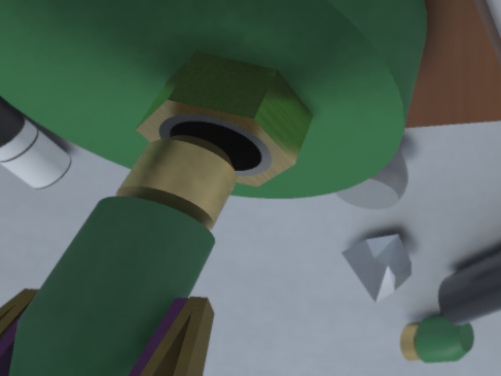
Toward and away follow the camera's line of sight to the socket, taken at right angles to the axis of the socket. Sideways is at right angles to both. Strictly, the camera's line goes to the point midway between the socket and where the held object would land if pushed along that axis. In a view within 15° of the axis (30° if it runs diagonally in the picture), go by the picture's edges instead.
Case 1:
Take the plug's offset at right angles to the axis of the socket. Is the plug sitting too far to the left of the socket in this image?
Yes
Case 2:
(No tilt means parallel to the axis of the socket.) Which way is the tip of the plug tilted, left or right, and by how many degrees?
Right, 2 degrees
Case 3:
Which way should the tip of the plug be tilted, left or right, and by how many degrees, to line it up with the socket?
Left, 2 degrees
